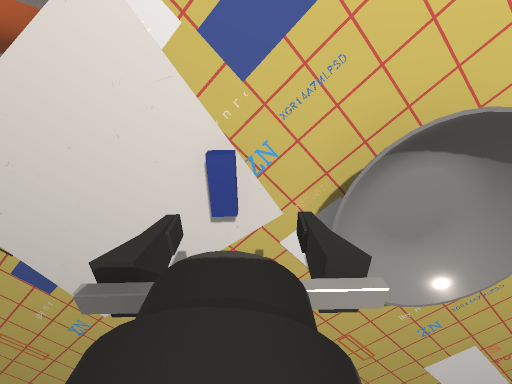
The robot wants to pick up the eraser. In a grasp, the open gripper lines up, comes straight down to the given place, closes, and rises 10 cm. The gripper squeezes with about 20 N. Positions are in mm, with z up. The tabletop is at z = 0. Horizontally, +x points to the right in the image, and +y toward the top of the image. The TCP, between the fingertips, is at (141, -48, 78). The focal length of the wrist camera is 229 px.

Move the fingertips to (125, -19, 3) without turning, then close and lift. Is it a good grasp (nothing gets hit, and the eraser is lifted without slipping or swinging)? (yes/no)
no

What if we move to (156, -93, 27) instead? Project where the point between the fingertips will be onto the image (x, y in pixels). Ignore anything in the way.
(263, 234)

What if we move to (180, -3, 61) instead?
(309, 136)

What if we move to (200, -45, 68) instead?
(338, 208)

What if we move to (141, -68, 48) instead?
(242, 223)
